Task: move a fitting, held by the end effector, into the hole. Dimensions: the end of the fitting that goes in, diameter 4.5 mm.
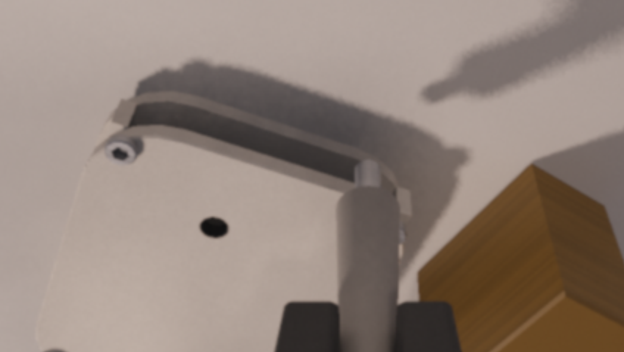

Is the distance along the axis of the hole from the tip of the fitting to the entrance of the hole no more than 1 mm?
yes
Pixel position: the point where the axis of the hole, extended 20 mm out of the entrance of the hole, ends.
(195, 312)
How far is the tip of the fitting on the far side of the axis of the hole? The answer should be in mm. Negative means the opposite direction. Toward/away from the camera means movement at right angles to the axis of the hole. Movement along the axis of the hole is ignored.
-19
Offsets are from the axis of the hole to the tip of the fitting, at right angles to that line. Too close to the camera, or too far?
Too close.
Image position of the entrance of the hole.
(214, 227)
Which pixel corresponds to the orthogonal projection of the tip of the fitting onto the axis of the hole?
(213, 229)
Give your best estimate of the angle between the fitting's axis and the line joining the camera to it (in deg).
41
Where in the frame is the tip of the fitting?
(367, 169)
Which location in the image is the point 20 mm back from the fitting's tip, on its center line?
(367, 251)
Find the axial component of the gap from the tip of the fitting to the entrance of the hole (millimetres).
1
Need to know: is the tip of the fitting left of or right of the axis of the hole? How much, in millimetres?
27 mm right
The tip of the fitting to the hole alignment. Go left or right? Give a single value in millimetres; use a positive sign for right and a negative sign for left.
-27
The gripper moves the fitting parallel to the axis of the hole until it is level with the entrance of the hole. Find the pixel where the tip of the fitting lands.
(367, 167)
